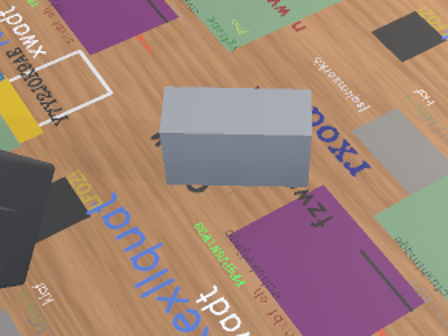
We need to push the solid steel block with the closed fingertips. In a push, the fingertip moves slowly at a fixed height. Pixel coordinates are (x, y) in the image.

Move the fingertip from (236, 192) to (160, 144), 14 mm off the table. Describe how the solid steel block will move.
It slides, and turns clockwise by about 25° (seen from above).
